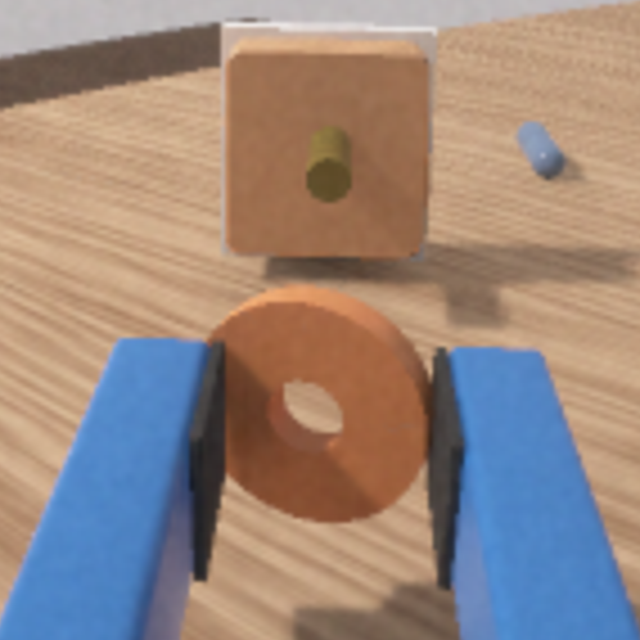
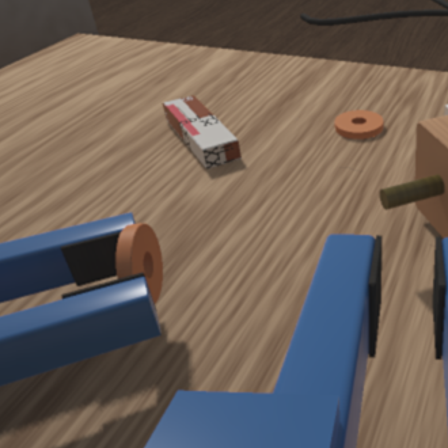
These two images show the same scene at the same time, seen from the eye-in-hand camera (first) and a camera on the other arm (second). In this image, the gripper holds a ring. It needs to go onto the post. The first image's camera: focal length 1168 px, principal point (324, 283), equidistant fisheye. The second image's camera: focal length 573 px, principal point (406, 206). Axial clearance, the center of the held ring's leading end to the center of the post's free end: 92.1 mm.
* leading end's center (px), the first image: (319, 398)
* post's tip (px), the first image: (328, 180)
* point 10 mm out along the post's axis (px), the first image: (328, 195)
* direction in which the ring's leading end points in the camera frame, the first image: [0.35, -0.37, 0.86]
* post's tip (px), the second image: (383, 199)
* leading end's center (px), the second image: (148, 264)
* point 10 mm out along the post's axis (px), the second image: (361, 205)
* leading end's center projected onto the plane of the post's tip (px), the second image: (383, 200)
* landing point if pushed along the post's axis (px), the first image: (328, 183)
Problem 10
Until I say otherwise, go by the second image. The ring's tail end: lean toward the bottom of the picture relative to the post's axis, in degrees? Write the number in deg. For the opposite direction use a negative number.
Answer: -10
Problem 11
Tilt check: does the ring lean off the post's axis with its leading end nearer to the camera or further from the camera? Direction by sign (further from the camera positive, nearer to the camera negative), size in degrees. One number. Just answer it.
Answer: -17
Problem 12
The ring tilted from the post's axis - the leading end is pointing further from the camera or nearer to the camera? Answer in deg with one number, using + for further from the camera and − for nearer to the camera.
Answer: -17
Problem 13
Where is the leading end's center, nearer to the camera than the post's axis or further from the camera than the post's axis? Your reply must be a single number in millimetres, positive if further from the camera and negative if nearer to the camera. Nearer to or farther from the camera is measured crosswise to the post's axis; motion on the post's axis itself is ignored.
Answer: +0.4
